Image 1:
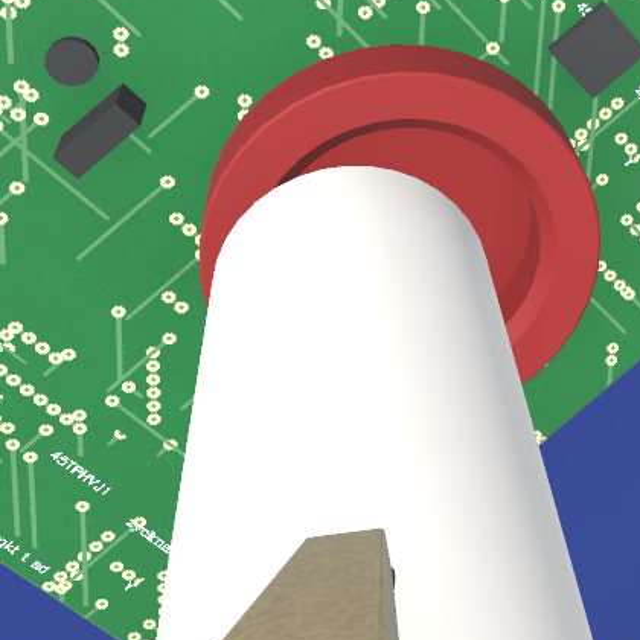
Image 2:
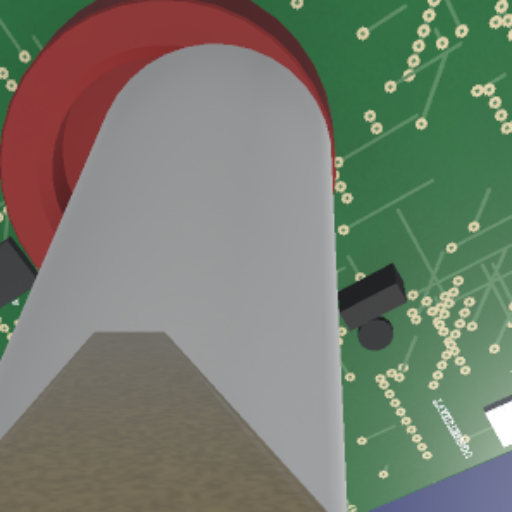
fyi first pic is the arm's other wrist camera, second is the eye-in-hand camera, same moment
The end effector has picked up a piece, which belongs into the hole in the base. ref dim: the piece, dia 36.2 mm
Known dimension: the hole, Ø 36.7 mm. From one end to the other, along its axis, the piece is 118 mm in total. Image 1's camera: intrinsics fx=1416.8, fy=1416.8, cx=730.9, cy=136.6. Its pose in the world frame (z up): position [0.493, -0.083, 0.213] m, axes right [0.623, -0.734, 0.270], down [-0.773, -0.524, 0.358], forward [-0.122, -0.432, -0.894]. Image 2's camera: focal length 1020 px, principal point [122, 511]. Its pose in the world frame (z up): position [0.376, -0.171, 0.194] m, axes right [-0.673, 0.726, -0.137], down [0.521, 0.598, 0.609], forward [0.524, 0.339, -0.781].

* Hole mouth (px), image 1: [407, 259]
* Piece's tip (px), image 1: [354, 291]
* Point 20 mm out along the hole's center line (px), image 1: [418, 329]
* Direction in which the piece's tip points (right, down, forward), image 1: [-0.27, -0.32, 0.91]
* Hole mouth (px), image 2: [163, 182]
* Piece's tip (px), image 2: [212, 167]
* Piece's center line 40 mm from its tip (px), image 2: [190, 290]
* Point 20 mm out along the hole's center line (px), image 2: [149, 232]
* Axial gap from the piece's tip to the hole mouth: 0.9 mm
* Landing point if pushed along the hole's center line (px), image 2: [213, 165]
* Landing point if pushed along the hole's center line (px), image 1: [353, 288]

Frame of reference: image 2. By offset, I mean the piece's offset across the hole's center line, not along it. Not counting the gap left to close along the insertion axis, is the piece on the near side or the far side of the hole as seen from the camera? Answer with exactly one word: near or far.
near

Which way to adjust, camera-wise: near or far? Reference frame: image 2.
Far.

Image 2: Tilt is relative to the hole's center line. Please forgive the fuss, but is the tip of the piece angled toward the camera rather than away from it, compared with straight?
Yes

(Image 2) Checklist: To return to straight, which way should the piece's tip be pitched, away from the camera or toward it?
The tip should be pitched 2° away from the camera.
